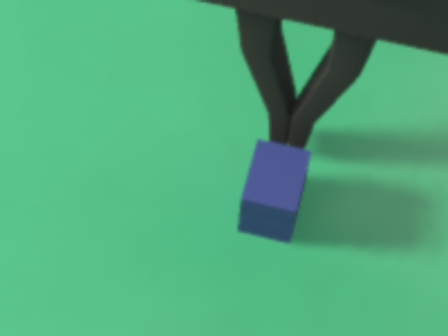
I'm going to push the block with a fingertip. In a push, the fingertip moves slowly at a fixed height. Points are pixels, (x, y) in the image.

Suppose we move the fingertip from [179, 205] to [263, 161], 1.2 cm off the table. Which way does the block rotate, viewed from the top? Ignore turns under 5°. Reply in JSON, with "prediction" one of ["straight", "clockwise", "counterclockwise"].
{"prediction": "clockwise"}
